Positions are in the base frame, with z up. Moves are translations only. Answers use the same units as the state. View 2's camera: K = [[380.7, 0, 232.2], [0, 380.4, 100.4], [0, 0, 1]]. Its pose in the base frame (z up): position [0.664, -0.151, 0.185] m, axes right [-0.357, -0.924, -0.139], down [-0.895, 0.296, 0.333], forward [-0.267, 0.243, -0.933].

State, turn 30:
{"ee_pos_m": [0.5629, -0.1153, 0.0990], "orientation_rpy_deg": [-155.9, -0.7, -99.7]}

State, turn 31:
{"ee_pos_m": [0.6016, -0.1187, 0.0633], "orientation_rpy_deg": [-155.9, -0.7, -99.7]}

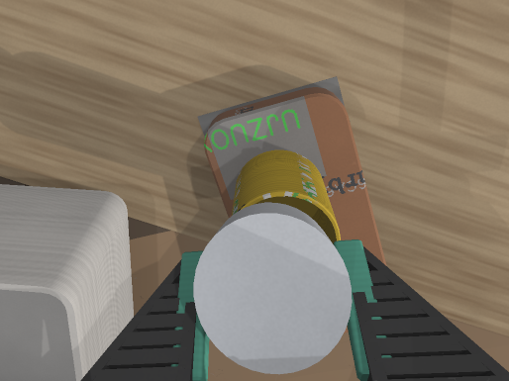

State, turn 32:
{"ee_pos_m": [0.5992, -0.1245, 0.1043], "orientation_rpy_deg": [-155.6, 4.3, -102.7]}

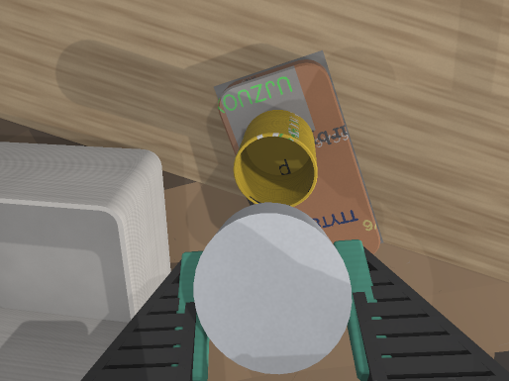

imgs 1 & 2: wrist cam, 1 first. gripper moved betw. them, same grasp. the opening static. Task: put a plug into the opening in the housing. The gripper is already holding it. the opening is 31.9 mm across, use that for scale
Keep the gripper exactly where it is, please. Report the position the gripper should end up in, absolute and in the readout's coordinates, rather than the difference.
[0.5992, -0.1245, 0.1043]
